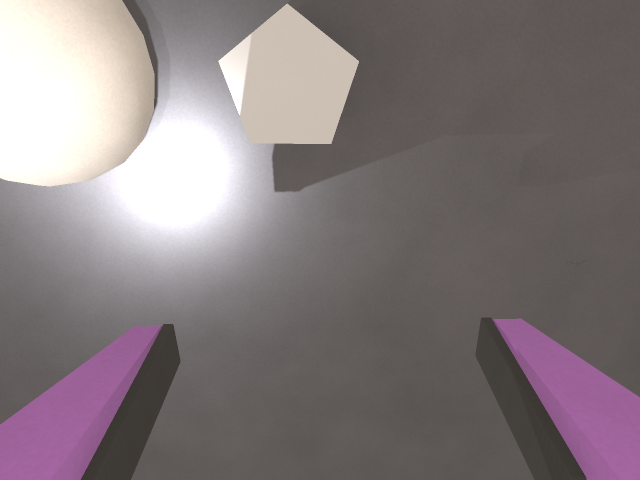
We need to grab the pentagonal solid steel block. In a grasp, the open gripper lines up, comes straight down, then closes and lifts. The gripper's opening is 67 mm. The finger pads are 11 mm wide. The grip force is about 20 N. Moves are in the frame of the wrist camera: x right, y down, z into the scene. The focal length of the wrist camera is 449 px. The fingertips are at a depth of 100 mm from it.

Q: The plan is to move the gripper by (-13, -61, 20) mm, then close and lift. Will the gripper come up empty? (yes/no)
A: no
